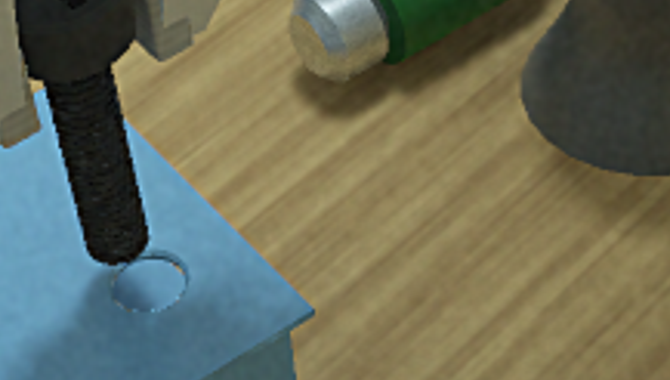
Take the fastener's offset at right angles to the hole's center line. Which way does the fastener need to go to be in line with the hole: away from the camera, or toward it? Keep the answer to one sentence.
It needs to go toward the camera.

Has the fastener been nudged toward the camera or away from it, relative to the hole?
Away from it

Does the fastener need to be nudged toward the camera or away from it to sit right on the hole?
Toward it

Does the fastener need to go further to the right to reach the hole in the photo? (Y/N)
Y
